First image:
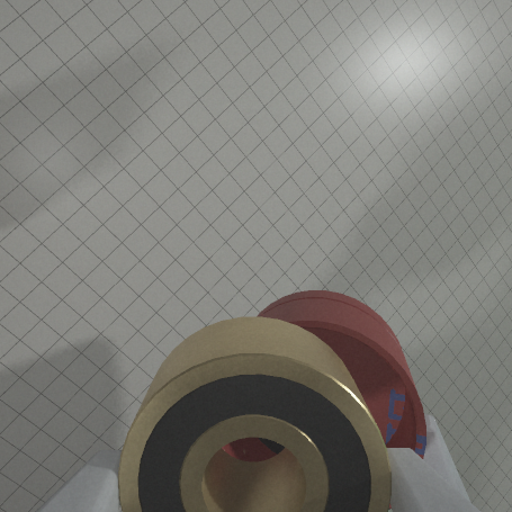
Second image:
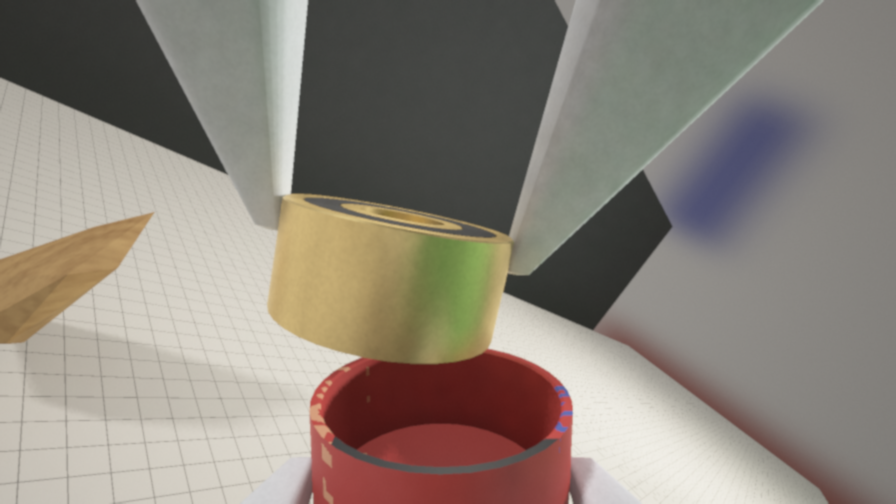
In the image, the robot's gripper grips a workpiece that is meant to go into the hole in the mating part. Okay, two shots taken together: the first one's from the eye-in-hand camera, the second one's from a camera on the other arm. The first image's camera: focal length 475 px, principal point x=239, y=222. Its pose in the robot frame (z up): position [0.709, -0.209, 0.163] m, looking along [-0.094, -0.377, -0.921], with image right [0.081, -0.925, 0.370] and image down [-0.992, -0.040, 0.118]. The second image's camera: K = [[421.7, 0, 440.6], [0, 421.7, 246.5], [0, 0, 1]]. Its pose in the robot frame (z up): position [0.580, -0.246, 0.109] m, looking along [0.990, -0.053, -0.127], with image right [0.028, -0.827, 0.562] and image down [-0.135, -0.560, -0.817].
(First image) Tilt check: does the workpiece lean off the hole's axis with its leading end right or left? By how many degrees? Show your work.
Leading end at x=252, y=422
10 mm back along its center line: x=253, y=451
If it were straight, that would be at x=242, y=449
The difference has a component of 10.9 px right
At about 5.64 px/mm, that's 10.9 / 5.64 = 1.9 mm
Its tail end leans asin(1.9 / 10) = 11° that way, so its leading end points left
Answer: Left, 11°
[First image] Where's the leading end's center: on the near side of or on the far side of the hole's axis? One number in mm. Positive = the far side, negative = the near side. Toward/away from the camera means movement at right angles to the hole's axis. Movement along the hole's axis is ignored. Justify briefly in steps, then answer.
The first image: leading end at x=252, y=422, hole at x=312, y=426
The second image: leading end at x=384, y=314, hole at x=441, y=389
Let g be the gap along the axis, d the offset away from the first image's camera, and s the offset to the right in the first image
s ≈ -12.2 mm
In the first image it looks 1.7 mm out along the axis: 0.46 g + 0.88 d + 0.1 s = 1.7
In the second image it looks 14.3 mm out along the axis: 0.9 g - 0.44 d - 0.07 s = 14.3
Solving: g = 13.2 mm, d = -3.6 mm
Answer: -3.6
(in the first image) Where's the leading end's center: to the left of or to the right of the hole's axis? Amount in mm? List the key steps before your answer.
Leading end at x=252, y=422, hole at x=312, y=426
Gap along the axis ≈ 13.2 mm
Pushed straight in, it lands at x=263, y=394
Its miss has a component of 55.1 px left
Scale that way ≈ 4.54 px/mm
Offset = 55.1 / 4.54 = 12.1 mm
Answer: Left, 12.1 mm
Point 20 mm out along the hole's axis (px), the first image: x=305, y=480
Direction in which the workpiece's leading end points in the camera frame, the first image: [0.02, -0.09, 1.00]
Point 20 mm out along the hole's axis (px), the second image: x=441, y=287
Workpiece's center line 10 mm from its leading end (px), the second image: x=393, y=265
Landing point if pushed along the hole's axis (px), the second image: x=385, y=376
